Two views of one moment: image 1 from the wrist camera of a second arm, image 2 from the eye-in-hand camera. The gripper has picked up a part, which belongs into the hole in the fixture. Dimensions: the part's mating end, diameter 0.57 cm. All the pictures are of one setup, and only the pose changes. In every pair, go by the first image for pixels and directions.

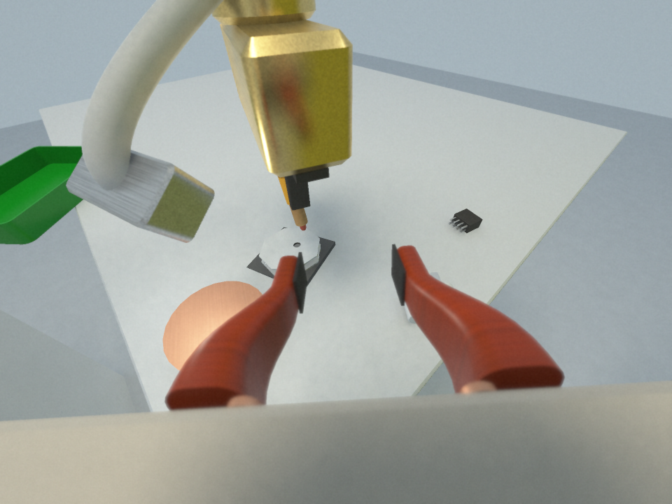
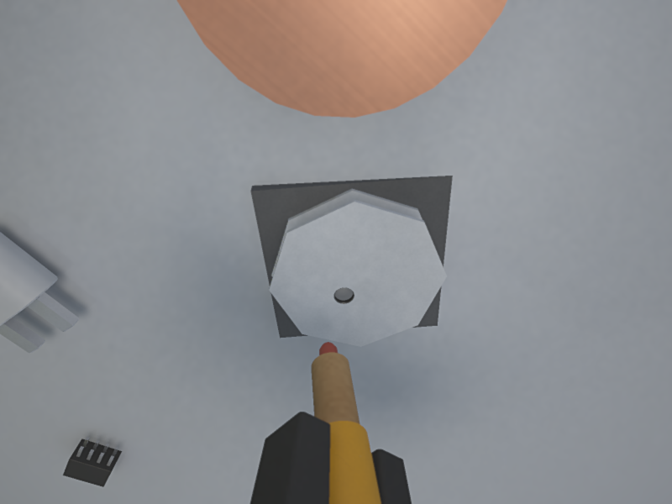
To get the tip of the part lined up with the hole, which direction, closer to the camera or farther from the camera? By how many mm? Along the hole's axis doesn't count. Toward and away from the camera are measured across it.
Closer, 1 mm
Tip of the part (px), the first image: (303,229)

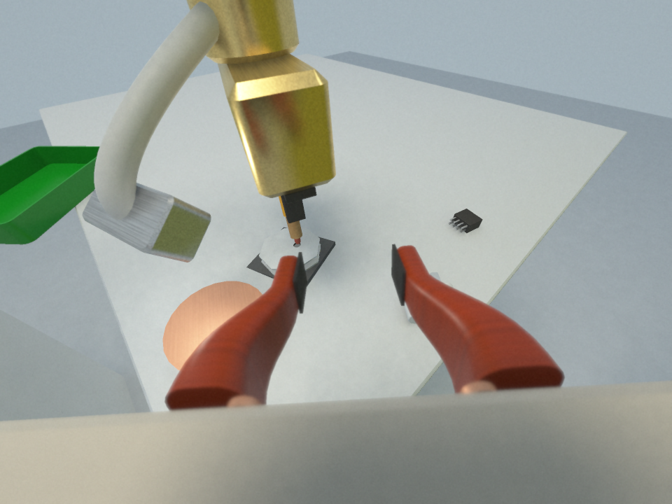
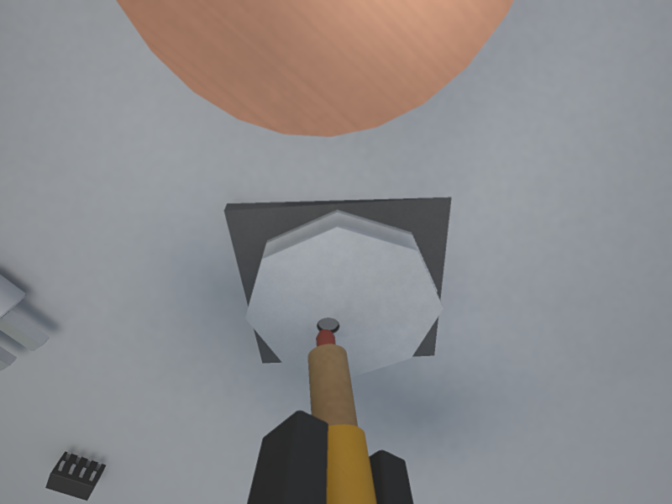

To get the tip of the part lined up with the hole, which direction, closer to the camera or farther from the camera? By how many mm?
0 mm
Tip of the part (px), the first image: (298,242)
